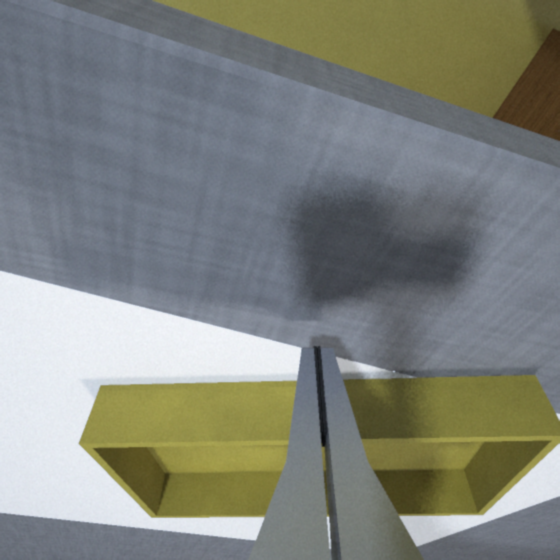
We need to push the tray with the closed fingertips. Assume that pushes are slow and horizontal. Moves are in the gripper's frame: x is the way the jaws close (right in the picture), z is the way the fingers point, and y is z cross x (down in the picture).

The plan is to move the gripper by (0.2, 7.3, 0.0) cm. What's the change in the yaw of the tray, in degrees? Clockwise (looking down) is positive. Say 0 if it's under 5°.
0
